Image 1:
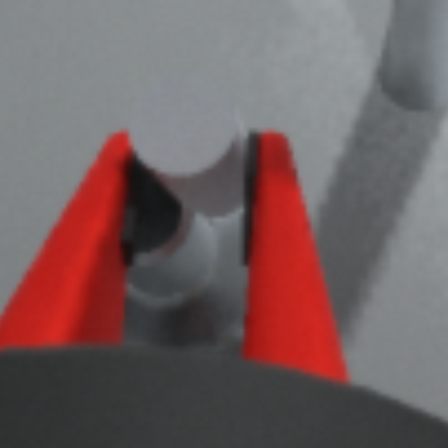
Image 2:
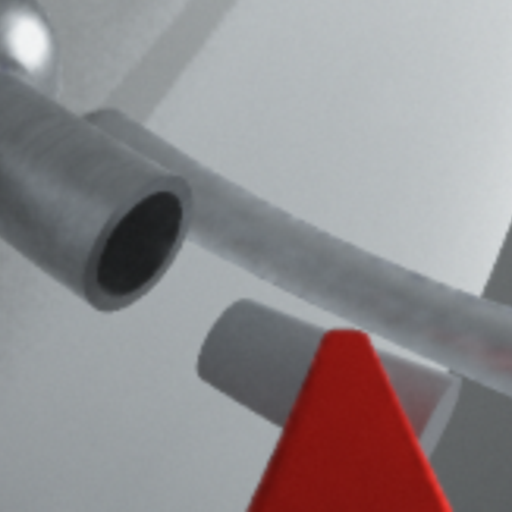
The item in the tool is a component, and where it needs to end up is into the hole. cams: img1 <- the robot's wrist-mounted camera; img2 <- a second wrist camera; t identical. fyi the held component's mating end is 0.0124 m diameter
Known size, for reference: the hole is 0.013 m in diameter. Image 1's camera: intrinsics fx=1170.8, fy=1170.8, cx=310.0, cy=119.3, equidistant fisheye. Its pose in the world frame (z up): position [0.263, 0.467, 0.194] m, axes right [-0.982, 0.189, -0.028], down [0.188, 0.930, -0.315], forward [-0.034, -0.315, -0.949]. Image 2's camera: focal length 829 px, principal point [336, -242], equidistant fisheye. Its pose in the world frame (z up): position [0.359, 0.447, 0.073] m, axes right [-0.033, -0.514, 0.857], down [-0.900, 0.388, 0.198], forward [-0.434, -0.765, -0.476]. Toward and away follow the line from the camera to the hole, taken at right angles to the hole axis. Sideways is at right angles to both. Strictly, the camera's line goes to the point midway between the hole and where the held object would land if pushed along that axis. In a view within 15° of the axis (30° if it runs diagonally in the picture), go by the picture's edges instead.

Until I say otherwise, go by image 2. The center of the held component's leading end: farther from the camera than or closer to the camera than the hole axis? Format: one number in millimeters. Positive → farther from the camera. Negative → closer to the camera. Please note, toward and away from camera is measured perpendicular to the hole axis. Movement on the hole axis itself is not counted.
11.8
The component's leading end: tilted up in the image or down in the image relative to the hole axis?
Down
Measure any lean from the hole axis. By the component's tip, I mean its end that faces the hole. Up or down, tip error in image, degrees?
Down 2°
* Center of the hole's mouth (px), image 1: [137, 210]
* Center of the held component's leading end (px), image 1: [215, 179]
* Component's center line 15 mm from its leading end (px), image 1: [196, 145]
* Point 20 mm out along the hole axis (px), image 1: [111, 172]
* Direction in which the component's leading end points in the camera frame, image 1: [0.09, 0.33, 0.94]
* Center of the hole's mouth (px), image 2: [141, 245]
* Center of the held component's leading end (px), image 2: [227, 339]
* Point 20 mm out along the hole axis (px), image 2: [310, 341]
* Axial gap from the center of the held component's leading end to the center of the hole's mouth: 8.9 mm
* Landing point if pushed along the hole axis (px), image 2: [162, 300]
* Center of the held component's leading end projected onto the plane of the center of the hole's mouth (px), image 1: [222, 195]
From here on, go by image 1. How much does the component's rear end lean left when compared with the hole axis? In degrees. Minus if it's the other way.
3
